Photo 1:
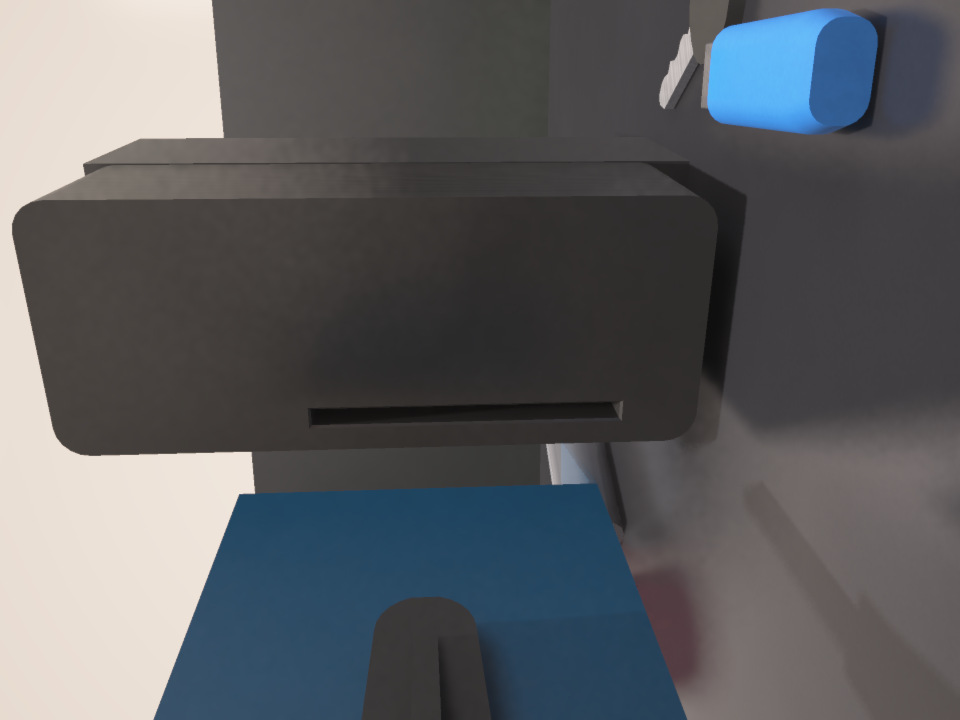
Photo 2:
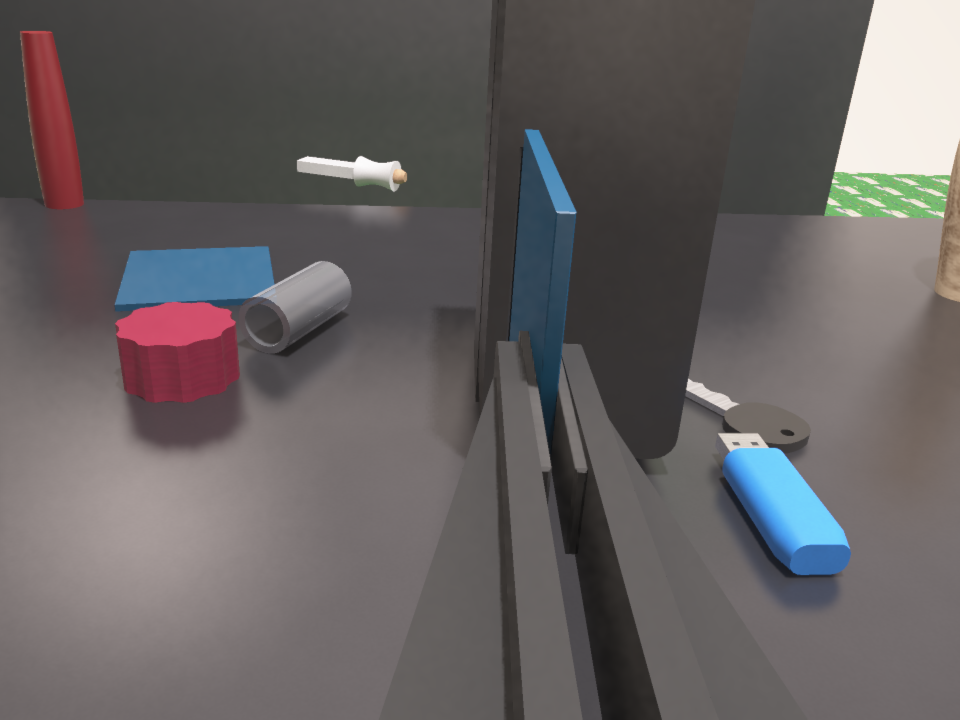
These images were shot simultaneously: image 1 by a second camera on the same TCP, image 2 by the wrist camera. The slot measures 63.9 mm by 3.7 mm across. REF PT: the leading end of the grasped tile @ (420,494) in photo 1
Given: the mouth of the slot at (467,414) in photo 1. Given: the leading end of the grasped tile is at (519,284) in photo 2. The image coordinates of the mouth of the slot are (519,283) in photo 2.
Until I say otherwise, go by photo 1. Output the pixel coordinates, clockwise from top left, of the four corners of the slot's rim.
(310,410), (620,402), (619,418), (311,426)

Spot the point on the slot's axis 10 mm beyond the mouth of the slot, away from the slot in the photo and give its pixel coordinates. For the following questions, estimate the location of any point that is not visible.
(470,436)

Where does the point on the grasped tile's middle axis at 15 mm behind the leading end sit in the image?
(420,543)

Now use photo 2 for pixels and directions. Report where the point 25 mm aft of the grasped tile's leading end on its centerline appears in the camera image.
(528,332)

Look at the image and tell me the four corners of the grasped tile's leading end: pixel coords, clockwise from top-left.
(524,129), (538,130), (515,416), (503,415)

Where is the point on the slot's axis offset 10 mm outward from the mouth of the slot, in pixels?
(522,298)

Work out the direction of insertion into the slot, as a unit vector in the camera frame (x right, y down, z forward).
[-0.02, -0.43, 0.90]

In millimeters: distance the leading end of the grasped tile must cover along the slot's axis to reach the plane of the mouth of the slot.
27.0 mm

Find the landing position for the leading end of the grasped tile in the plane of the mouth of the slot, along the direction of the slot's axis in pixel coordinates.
(513,244)

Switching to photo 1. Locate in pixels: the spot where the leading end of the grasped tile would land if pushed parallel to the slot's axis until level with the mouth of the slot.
(420,425)

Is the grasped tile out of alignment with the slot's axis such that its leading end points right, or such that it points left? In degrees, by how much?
0 degrees

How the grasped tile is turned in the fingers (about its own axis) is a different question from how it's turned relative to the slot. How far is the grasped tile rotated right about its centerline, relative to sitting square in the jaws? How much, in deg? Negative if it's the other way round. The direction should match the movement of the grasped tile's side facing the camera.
0

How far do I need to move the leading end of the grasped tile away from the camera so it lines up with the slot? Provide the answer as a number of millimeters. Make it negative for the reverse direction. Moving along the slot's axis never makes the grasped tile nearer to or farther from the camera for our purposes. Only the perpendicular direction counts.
-1.9

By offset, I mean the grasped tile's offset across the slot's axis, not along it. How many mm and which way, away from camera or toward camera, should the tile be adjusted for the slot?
1.9 mm toward the camera.
